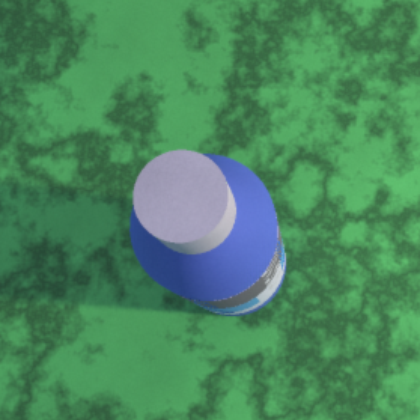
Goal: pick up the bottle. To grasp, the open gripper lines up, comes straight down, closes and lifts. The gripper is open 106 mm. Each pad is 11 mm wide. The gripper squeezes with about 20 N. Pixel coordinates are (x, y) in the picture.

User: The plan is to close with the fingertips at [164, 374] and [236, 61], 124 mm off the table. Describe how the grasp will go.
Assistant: It's held firmly, and lifts cleanly.
